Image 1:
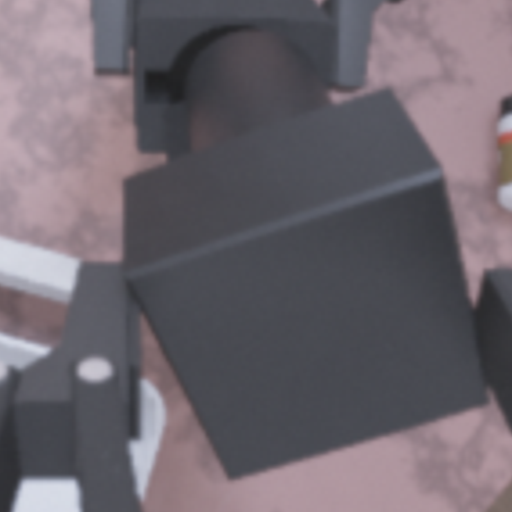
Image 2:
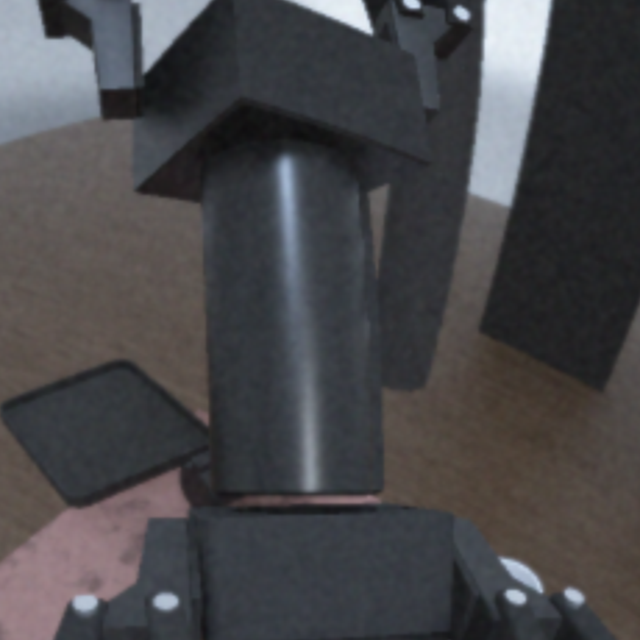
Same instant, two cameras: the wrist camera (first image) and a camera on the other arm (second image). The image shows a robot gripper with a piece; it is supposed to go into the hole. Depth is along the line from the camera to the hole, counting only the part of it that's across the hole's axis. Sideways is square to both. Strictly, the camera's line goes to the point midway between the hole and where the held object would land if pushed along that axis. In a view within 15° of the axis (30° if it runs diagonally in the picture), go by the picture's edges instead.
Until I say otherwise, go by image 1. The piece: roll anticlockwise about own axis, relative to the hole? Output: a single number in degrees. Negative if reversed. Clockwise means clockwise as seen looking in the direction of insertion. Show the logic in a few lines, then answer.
Across its leading end, its midline runs from [182, 116] to [322, 68]
Matched to the hole, that would run from [177, 90] to [325, 94]
So it's rolled about 23° anticlockwise
Answer: 23
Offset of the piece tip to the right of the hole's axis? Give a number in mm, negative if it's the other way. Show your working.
Leading end at [252, 91], hole at [233, 87]
Gap along the axis ≈ 3.4 mm
Pushed straight in, it lands at [250, 87]
Its miss has a component of 16.0 px to the right
Scale that way ≈ 3.48 px/mm
Offset = 16.0 / 3.48 = 4.6 mm
Answer: 4.6
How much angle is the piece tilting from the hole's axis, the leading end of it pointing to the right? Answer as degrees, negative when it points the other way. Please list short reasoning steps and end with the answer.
Leading end at [252, 91]
50 mm back along its center line: [276, 170]
If it were straight, that would be at [280, 168]
The difference has a component of 4.1 px to the left
At about 4.26 px/mm, that's 4.1 / 4.26 = 1.0 mm
Its rear end leans asin(1.0 / 50) = 1° that way, so its leading end points to the right
Answer: 1
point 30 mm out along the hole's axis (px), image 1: [247, 129]
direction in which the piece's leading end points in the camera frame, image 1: [0.02, -0.67, 0.74]
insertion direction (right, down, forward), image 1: [0.00, -0.66, 0.75]
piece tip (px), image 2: [291, 495]
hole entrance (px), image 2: [311, 508]
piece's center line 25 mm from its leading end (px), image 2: [289, 389]
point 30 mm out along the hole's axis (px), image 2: [307, 382]
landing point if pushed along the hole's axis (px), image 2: [292, 509]
